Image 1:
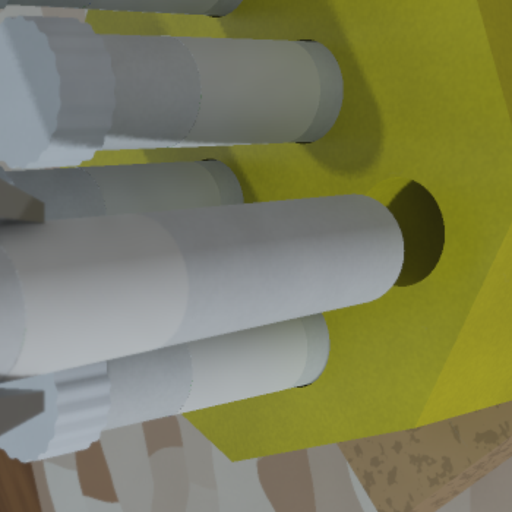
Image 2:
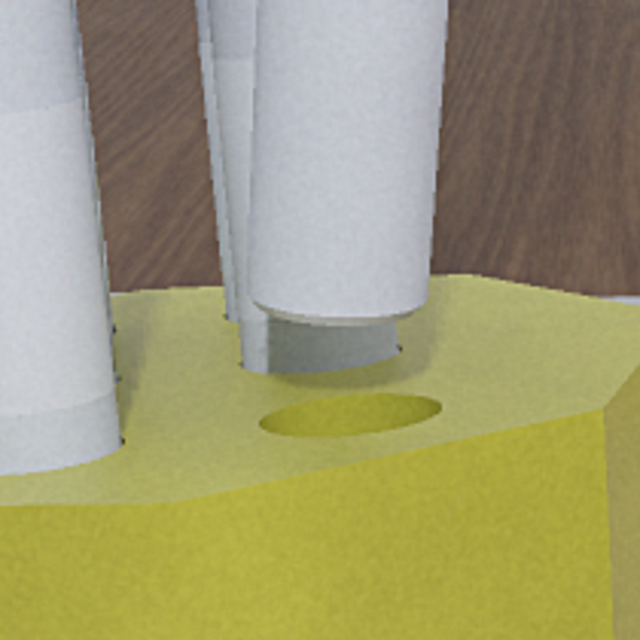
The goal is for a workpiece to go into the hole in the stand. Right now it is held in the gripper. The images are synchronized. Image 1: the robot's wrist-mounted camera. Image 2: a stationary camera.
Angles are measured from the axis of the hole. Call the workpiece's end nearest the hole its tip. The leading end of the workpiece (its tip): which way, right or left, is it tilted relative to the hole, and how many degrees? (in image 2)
Left, 7.7°
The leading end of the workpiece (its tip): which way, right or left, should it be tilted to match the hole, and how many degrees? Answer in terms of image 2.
Right, 7.7°
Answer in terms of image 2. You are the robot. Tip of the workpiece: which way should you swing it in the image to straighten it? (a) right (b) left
a
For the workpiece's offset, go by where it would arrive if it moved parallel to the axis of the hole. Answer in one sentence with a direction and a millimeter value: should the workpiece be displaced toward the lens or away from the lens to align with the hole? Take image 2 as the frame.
It should be displaced 1.7 mm away from the lens.
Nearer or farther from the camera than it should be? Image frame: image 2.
nearer
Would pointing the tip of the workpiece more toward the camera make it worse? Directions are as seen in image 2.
No
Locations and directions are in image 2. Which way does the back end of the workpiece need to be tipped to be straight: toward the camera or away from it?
The back end needs to be tipped away from the camera.
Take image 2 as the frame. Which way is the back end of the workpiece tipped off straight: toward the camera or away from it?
The back end is tipped toward the camera.
